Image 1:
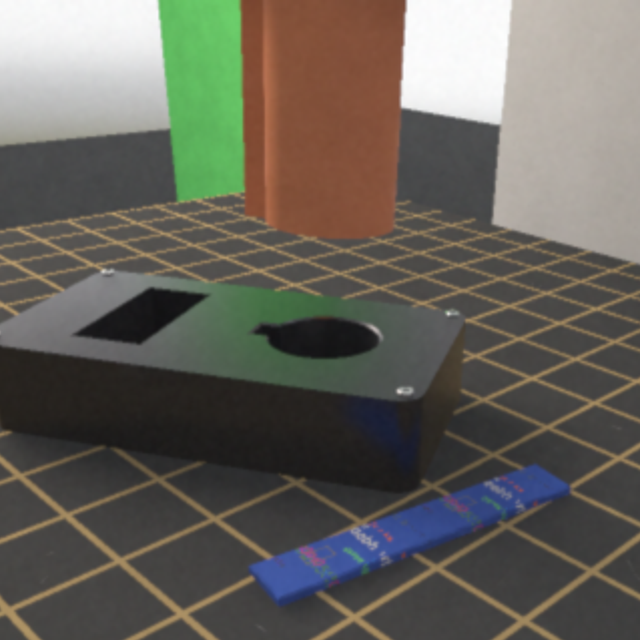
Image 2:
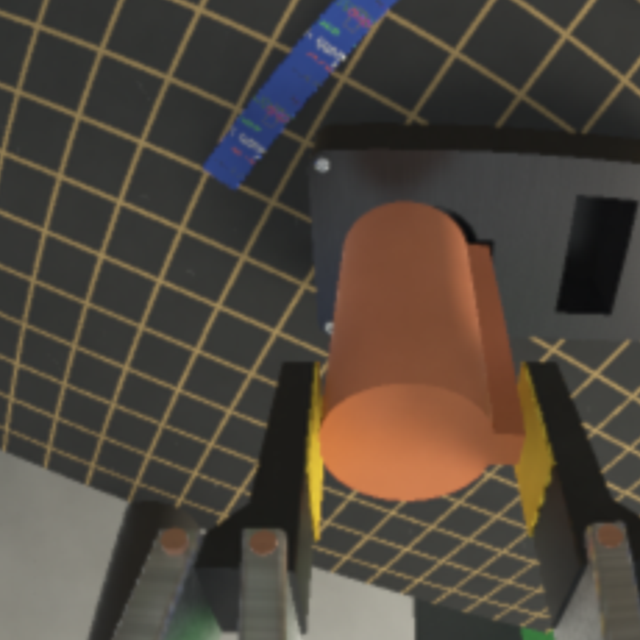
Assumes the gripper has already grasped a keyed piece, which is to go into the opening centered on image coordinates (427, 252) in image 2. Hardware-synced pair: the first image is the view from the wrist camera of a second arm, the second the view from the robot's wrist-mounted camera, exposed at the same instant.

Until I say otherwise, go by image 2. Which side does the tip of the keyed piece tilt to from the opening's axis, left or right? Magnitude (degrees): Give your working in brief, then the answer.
Tip at (405, 256)
50 mm back along its center line: (406, 363)
If it were straight, that would be at (412, 356)
The difference has a component of 6.7 px left
At about 4.04 px/mm, that's 6.7 / 4.04 = 1.7 mm
Its tail end leans asin(1.7 / 50) = 2° that way, so its tip points right
Answer: 2° right
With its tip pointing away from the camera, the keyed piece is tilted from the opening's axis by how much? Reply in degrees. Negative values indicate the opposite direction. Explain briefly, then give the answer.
If it were straight, the keyed piece would be seen about 29° from end-on
It's seen about 32° from end-on
Its tail end leans 32 - 29 = 3° away from the camera, so its tip points towards the camera
Answer: -3
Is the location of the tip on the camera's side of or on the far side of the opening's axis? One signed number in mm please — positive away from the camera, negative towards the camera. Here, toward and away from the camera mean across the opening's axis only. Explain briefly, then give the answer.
Image 2: tip at (405, 256), opening at (427, 252)
Image 1: tip at (330, 223), opening at (324, 336)
Let g be the gap along the axis, d the offset away from image 2's camera, and s the offset to the right in image 2
s ≈ -7.9 mm
In image 2 it looks 0.4 mm out along the axis: 0.49 g + 0.87 d + 0.03 s = 0.4
In image 1 it looks 33.9 mm out along the axis: 0.93 g + 0.36 d + 0.07 s = 33.9
Solving: g = 47.0 mm, d = -25.7 mm
Answer: -25.7
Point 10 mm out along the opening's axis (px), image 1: (323, 309)
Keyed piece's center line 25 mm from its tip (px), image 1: (332, 135)
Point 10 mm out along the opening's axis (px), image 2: (429, 265)
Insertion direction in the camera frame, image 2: [0.02, -0.69, 0.73]
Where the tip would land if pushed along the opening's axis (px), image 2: (400, 196)
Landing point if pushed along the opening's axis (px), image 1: (332, 366)
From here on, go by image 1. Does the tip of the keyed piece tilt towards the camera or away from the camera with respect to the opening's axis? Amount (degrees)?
2° towards
